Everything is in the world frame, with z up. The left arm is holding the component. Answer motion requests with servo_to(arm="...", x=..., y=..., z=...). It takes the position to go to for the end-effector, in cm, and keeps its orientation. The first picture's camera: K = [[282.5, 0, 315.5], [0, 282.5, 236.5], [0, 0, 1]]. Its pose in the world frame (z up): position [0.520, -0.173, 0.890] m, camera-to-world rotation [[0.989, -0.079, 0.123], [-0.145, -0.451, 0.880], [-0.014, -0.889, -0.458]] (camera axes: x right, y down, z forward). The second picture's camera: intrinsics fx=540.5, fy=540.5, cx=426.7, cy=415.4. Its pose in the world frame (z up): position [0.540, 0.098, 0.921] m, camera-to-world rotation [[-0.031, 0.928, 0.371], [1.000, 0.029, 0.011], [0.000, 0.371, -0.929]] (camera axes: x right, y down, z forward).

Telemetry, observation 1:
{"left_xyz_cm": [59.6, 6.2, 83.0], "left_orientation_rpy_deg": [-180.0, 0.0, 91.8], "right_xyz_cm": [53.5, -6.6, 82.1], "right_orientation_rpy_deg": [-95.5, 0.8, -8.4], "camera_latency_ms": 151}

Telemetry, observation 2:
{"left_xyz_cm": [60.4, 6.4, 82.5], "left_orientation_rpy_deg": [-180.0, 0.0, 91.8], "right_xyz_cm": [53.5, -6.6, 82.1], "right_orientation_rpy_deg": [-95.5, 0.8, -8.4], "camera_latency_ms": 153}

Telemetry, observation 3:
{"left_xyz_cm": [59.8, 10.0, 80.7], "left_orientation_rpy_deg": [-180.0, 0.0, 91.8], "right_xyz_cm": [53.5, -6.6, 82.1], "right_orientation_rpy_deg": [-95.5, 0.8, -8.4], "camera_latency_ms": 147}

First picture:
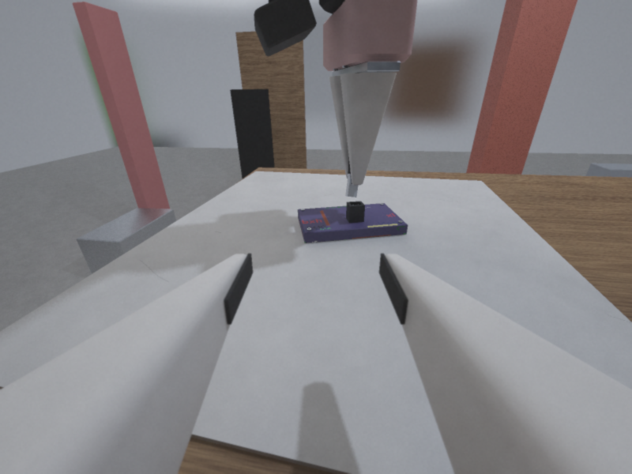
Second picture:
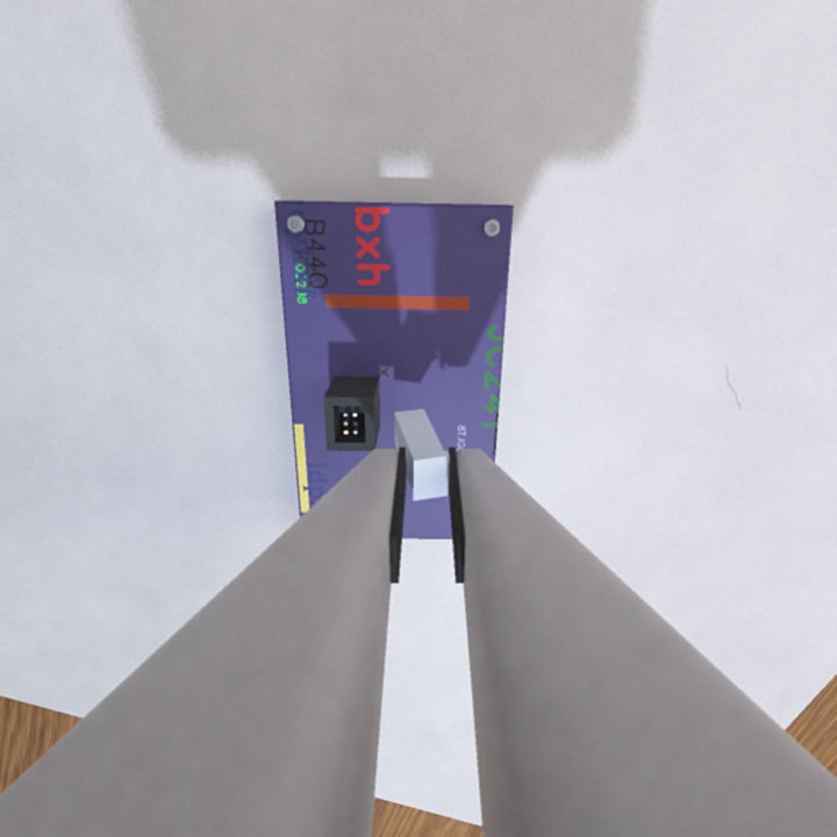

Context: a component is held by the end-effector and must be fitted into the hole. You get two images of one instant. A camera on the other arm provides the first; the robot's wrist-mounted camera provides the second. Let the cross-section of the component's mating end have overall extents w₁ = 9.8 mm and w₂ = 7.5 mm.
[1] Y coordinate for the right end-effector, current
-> -6.6

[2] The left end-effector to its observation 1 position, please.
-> servo_to(arm="left", x=59.6, y=6.2, z=83.0)

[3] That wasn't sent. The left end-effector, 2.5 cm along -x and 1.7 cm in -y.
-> servo_to(arm="left", x=57.3, y=8.3, z=80.7)
